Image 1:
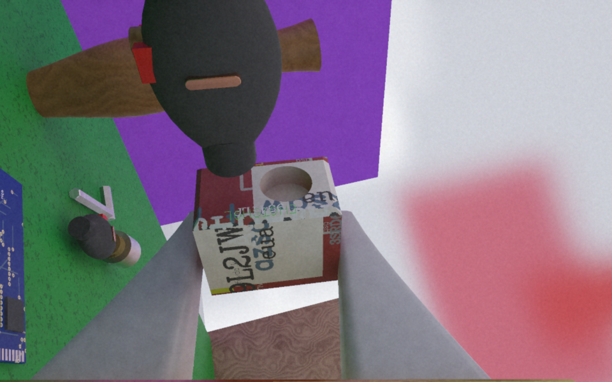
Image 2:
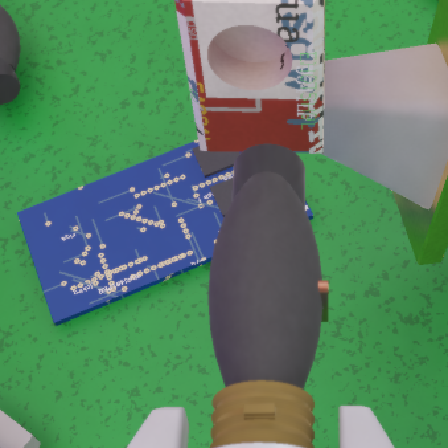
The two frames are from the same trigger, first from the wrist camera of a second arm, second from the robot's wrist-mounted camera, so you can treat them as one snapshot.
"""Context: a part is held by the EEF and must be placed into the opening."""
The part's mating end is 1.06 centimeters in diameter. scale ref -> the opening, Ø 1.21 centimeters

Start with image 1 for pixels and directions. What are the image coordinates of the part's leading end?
[231, 161]
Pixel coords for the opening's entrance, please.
[285, 183]
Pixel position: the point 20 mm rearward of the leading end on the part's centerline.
[216, 75]
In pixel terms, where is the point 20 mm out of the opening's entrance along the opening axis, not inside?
[280, 109]
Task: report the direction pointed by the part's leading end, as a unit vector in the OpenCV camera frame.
[0.01, 0.71, 0.71]
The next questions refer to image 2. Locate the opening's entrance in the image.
[250, 58]
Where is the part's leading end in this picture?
[269, 167]
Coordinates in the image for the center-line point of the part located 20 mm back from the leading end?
[266, 279]
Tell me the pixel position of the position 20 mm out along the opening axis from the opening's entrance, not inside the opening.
[242, 168]
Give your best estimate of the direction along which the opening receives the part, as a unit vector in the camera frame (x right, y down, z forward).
[-0.01, -0.88, 0.47]
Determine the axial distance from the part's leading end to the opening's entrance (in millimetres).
10
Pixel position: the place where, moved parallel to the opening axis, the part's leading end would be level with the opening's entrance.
[272, 115]
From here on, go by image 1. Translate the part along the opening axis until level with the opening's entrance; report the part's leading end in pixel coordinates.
[237, 196]
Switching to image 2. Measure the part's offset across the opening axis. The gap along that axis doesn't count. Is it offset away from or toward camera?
Away
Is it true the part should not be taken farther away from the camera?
Yes
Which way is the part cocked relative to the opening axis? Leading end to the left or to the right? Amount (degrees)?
1° left
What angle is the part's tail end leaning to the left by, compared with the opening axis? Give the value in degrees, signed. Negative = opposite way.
-1
